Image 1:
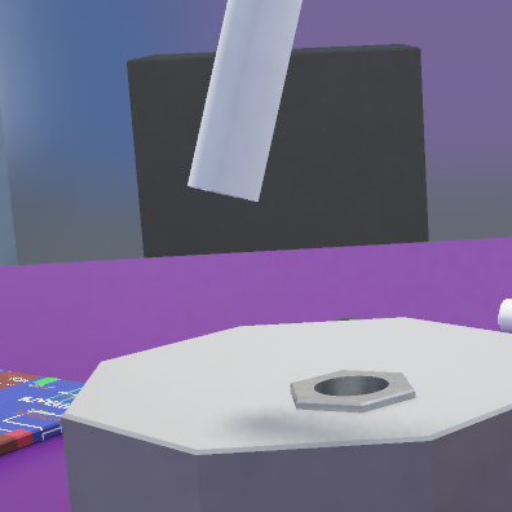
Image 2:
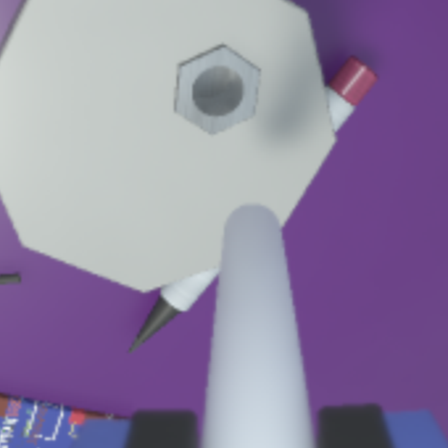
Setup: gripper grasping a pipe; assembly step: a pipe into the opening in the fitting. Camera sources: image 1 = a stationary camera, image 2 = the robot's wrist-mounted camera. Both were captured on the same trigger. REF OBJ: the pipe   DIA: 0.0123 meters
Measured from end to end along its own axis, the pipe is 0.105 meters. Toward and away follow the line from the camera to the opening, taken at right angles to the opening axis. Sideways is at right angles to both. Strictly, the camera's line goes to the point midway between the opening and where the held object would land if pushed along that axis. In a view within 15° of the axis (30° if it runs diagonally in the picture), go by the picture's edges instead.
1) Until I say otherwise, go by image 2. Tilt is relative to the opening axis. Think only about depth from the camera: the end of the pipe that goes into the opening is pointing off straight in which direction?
Away from the camera
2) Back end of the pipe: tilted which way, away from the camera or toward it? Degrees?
Toward the camera, 17°
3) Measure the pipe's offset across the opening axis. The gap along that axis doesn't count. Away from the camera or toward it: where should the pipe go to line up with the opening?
Toward it
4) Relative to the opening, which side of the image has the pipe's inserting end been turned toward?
Right
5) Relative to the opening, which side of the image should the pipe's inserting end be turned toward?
Left
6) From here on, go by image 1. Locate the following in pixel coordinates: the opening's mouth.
(351, 385)
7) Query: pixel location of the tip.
(223, 193)
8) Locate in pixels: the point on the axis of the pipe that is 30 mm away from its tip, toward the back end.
(260, 23)
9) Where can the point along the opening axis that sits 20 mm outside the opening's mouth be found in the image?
(345, 273)
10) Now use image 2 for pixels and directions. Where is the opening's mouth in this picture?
(218, 91)
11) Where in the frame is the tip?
(252, 231)
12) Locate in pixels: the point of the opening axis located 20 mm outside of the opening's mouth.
(235, 118)
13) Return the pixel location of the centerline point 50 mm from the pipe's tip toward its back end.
(254, 321)
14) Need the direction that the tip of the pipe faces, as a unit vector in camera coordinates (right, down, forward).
[0.03, -0.19, 0.98]
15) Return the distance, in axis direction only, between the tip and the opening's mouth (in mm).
34.3 mm
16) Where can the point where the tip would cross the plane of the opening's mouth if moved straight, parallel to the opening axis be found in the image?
(220, 168)
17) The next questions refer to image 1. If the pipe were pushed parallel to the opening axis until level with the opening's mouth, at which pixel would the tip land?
(237, 385)
